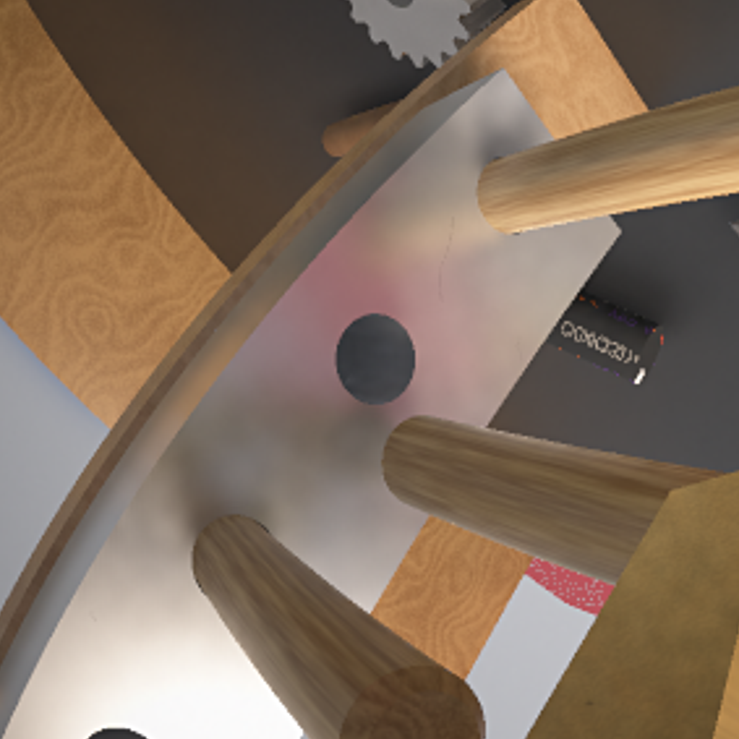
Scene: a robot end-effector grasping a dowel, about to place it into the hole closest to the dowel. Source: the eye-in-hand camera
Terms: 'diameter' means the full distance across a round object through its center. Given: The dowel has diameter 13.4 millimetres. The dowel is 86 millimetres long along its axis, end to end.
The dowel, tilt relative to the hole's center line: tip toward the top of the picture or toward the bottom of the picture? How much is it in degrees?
1.2 degrees up
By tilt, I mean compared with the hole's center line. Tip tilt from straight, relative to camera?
2.0° toward the camera.
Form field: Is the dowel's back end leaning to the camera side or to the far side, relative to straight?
The back end leans 2.0° to the far side.
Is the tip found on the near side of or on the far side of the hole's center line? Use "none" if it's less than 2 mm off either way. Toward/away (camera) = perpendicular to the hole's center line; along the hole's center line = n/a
Far side
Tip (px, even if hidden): [417, 459]
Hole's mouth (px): [376, 359]
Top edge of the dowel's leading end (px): [422, 425]
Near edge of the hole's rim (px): [336, 349]
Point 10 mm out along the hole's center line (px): [403, 361]
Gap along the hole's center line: 9.0 mm
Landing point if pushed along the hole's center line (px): [391, 452]
